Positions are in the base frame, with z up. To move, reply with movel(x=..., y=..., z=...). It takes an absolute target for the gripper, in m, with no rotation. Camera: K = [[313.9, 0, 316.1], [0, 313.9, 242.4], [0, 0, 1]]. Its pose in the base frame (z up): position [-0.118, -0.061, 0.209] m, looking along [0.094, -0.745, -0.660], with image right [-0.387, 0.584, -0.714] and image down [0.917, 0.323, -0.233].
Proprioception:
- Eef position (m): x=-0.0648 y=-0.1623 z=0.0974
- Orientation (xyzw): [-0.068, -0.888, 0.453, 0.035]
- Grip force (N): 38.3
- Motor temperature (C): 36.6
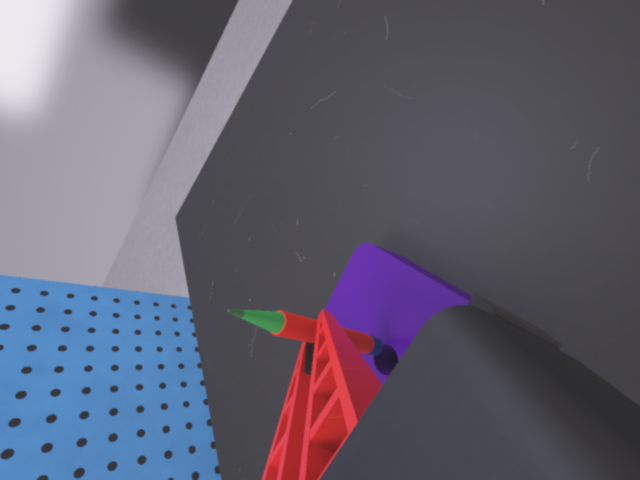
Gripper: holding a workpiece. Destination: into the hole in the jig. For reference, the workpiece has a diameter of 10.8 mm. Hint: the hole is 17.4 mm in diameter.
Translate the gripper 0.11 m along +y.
movel(x=-0.0648, y=-0.0523, z=0.0974)
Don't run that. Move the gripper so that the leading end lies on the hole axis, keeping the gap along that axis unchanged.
movel(x=-0.0587, y=-0.1577, z=0.0974)
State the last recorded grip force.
38.3 N
